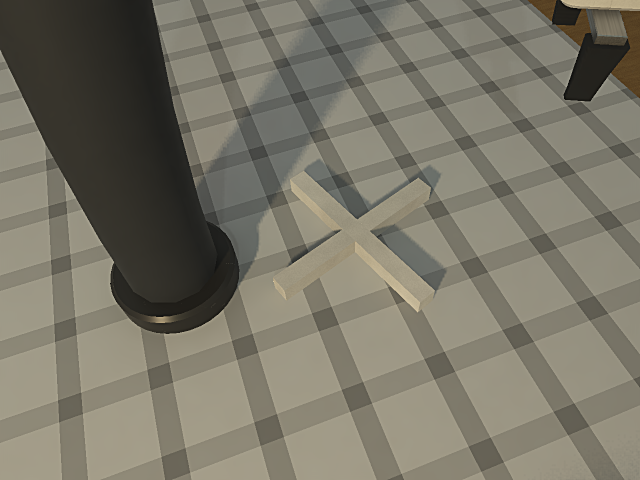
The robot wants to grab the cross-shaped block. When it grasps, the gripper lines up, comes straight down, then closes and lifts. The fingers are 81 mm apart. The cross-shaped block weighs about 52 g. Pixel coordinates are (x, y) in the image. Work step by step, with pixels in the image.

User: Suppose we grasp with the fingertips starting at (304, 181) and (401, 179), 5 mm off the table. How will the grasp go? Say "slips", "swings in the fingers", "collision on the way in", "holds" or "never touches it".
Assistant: Way in: a finger hits the cross-shaped block at (302, 180).
Answer: collision on the way in
